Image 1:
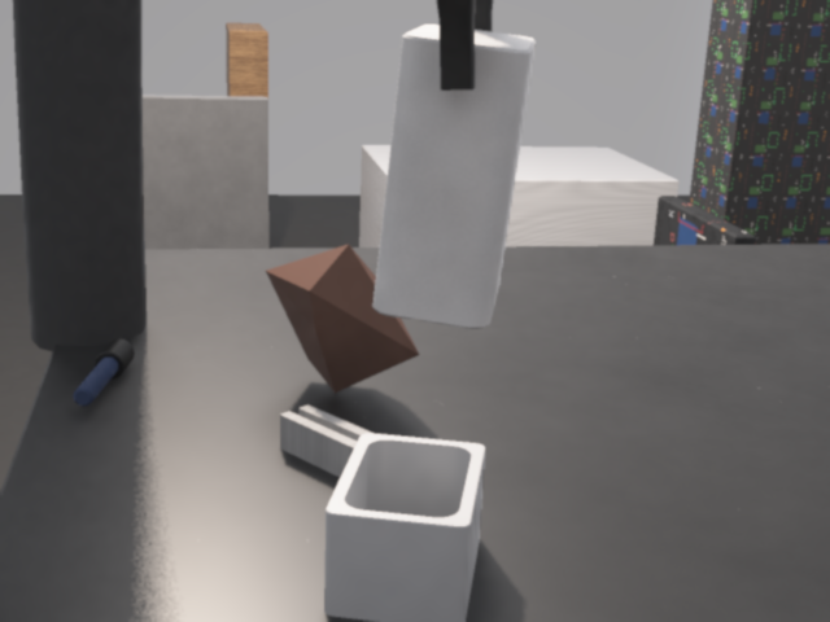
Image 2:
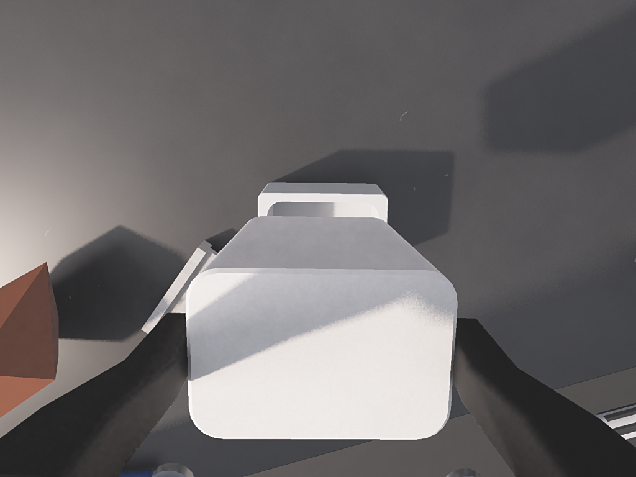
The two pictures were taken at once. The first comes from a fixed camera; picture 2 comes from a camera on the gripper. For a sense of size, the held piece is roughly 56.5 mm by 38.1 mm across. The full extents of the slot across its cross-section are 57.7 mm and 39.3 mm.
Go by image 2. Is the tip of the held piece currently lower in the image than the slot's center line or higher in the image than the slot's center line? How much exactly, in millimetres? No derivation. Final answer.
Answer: higher, 6.7 mm
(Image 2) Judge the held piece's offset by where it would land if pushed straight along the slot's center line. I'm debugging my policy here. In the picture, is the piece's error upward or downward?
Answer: Upward
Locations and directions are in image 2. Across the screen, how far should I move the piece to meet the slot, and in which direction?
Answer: 2.4 mm to the right
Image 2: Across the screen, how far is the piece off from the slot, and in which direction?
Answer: 2.4 mm to the left
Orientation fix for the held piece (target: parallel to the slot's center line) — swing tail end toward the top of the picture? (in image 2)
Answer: no
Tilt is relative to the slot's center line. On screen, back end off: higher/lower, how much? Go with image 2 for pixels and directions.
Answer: Higher, 5°
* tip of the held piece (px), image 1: (439, 296)
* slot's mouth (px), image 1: (410, 475)
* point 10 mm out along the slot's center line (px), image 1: (411, 450)
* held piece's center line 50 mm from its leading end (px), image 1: (458, 151)
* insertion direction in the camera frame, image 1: [-0.04, 0.95, 0.30]
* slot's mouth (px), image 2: (322, 239)
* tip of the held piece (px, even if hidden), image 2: (317, 265)
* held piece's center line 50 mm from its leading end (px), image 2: (319, 305)
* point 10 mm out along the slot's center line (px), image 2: (322, 244)
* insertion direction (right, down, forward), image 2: [0.00, -0.24, 0.97]
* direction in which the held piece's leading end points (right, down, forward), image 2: [-0.02, -0.16, 0.99]
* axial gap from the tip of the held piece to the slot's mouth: 66.3 mm
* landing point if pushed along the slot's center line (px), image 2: (317, 226)
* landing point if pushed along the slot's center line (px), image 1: (430, 474)
